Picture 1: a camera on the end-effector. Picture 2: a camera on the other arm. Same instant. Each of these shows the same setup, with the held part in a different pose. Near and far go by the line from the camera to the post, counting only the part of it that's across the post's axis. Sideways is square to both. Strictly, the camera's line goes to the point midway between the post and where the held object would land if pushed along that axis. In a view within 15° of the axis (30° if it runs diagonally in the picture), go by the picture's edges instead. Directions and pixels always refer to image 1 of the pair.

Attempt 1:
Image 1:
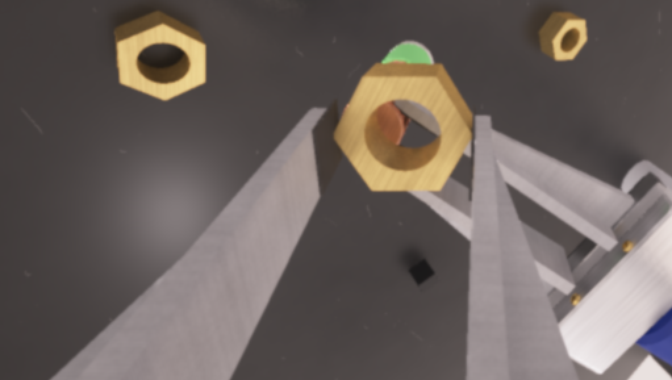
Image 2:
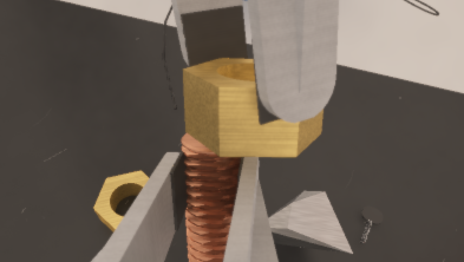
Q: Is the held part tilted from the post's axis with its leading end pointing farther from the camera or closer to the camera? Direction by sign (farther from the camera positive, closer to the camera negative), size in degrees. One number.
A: 1
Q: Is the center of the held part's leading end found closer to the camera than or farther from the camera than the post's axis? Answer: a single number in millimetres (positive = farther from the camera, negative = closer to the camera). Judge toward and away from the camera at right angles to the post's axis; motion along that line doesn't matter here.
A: -13.1
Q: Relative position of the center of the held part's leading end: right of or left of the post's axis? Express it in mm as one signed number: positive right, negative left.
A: 10.8
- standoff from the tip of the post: 5.4 mm

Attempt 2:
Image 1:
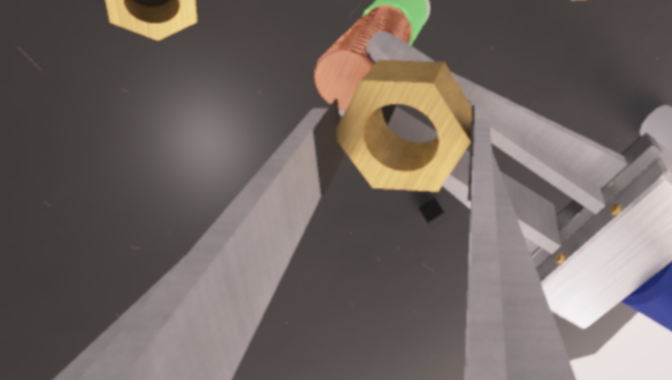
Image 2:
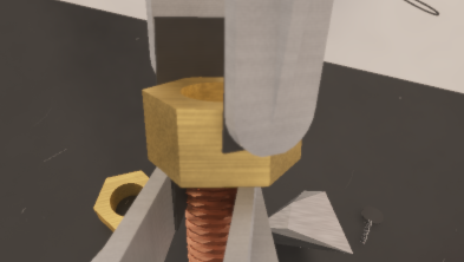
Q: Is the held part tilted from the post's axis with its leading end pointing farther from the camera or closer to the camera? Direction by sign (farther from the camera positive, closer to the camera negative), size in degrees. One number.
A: 0
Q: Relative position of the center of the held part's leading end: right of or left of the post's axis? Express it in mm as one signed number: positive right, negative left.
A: 25.9
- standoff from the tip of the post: 3.3 mm
